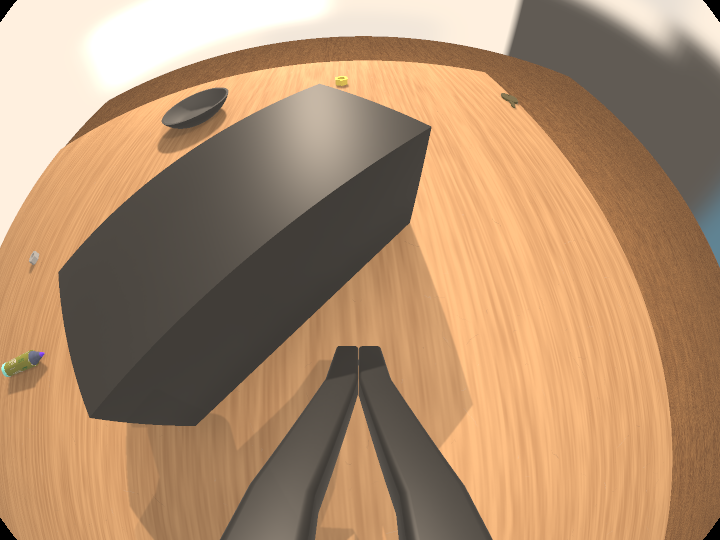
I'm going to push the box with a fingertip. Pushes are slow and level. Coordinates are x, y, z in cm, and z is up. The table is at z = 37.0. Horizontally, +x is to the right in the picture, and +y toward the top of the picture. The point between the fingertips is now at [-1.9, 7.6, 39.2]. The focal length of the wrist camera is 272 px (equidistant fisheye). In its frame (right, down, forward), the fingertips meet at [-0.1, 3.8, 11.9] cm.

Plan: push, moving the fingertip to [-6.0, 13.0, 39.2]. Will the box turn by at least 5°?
Yes
